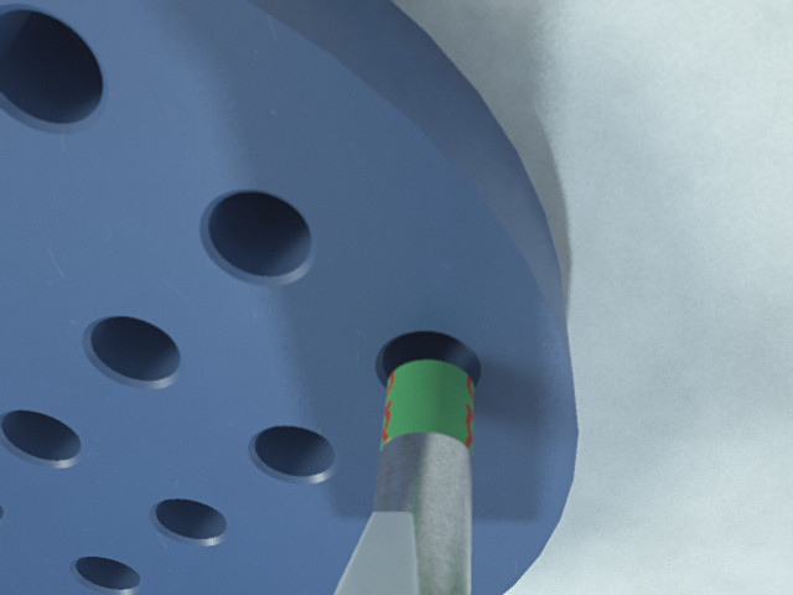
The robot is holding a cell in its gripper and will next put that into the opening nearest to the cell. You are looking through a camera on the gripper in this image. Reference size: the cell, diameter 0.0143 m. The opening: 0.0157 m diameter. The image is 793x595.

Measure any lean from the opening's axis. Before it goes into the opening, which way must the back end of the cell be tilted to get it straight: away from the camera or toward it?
The back end must be tilted 6° toward the camera.
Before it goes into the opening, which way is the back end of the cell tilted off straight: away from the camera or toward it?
The back end is tilted 6° away from the camera.
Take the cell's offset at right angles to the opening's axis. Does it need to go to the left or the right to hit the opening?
left
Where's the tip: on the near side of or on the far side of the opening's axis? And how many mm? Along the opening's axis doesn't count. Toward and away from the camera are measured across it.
1.3 mm to the far side
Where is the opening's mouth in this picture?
(427, 369)
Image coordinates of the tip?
(430, 385)
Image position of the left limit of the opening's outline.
(381, 365)
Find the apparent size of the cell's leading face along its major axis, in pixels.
85
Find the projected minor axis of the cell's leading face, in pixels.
52
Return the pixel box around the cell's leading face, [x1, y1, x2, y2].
[388, 358, 473, 410]
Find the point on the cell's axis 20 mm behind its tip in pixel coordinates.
(423, 492)
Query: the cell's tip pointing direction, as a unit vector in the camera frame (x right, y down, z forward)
[0.08, -0.72, 0.69]
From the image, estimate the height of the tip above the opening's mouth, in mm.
2.4
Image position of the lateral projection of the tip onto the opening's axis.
(426, 379)
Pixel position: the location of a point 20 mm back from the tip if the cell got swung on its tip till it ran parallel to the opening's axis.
(423, 484)
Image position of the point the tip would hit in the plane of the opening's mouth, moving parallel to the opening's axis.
(431, 375)
